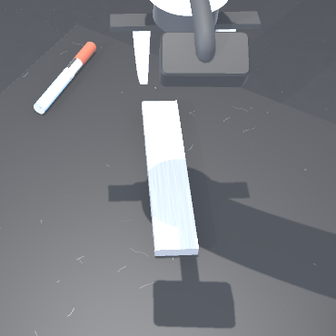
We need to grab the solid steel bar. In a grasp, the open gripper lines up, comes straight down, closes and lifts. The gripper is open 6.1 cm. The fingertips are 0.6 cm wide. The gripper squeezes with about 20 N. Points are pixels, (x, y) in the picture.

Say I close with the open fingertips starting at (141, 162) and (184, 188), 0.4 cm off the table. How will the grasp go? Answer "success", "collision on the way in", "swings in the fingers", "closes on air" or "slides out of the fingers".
collision on the way in
